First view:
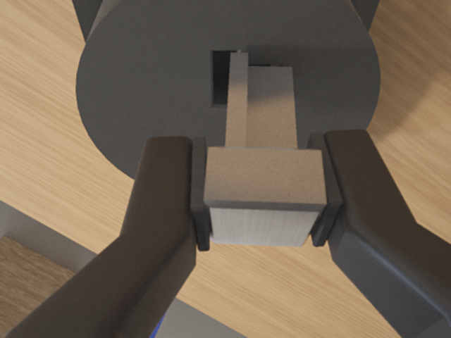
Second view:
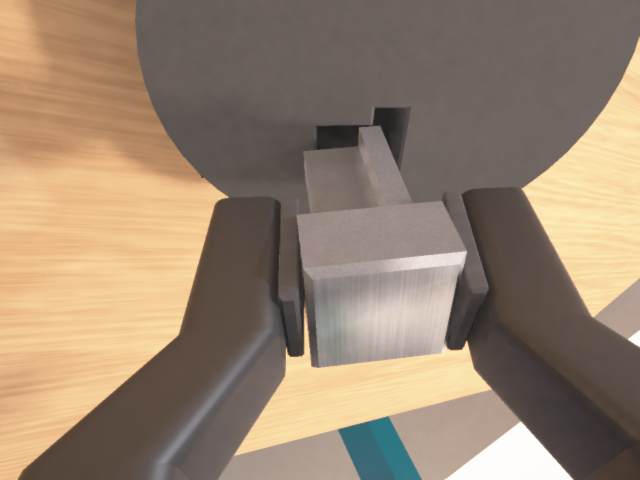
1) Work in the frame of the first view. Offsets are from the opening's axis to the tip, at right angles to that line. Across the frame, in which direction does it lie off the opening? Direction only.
right
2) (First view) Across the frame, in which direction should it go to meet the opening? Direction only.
left
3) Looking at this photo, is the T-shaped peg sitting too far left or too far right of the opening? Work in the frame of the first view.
It's sitting too far right.
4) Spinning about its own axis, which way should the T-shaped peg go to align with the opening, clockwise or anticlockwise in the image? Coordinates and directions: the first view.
It should go clockwise.
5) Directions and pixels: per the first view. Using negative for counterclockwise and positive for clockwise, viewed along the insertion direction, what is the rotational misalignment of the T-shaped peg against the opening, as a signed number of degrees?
-2°
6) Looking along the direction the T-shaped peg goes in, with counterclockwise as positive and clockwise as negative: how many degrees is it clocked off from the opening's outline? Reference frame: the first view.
2°
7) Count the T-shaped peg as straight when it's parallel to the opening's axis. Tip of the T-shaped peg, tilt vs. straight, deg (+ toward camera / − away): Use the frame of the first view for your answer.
8°
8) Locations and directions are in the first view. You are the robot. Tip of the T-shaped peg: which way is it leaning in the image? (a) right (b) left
a
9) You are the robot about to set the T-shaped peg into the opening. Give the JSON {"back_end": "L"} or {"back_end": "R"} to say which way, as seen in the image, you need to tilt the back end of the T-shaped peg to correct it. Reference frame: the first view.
{"back_end": "R"}
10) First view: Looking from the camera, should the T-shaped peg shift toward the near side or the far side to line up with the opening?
Far side
